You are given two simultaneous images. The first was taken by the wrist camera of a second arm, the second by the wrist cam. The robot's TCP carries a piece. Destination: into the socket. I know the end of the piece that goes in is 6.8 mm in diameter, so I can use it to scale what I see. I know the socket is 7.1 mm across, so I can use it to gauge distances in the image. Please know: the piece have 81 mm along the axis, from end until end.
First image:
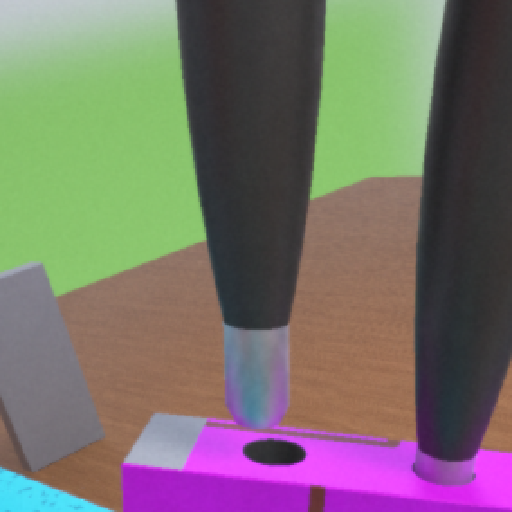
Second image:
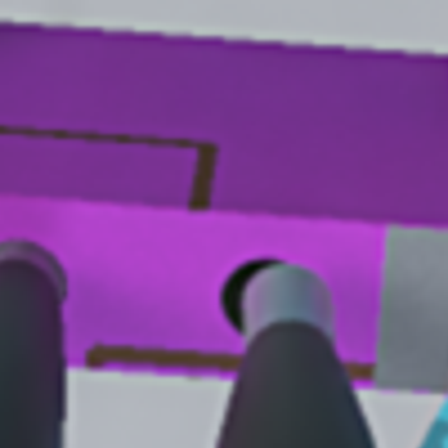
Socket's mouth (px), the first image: (274, 452)
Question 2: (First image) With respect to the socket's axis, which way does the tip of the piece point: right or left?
Right
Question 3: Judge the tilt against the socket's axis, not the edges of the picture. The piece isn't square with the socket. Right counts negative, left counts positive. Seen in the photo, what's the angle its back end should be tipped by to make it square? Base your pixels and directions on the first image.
-3°
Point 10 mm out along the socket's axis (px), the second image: (260, 356)
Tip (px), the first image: (258, 420)
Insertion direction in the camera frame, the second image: [0.01, -0.56, 0.83]
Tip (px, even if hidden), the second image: (287, 292)
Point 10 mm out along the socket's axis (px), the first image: (279, 367)
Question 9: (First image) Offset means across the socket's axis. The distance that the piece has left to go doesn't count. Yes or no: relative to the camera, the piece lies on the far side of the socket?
No
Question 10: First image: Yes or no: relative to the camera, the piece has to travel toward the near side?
No
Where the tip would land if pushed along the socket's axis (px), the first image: (256, 461)
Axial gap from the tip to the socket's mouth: 4.9 mm
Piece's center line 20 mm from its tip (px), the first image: (255, 227)
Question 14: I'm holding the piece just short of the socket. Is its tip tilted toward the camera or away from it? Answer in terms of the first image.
Toward the camera.
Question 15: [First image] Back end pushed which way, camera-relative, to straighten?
Toward the camera.
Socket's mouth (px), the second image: (266, 300)
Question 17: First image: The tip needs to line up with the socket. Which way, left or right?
Right
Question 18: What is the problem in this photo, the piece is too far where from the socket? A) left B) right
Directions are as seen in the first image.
A
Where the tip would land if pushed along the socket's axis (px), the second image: (289, 266)
